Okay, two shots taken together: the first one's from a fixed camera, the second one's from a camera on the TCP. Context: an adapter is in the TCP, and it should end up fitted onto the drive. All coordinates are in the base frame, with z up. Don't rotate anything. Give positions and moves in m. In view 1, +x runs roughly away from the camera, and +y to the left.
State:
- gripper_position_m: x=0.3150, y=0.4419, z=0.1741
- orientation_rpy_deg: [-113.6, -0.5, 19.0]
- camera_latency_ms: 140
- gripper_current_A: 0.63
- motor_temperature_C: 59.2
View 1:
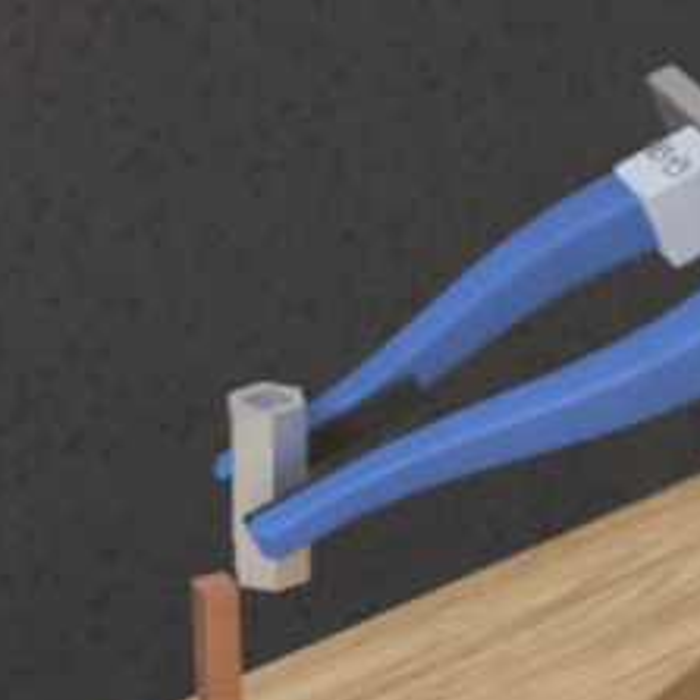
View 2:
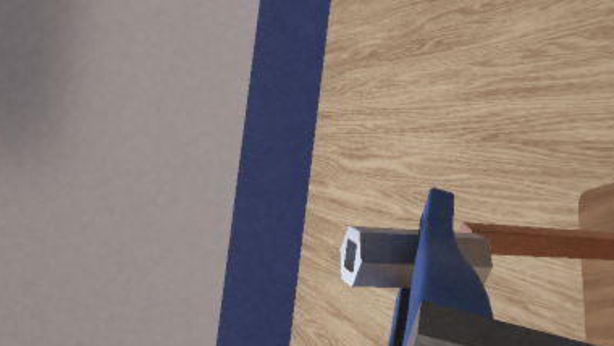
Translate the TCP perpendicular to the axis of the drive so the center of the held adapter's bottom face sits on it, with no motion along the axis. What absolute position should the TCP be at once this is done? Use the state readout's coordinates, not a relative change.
x=0.3118, y=0.4517, z=0.1741
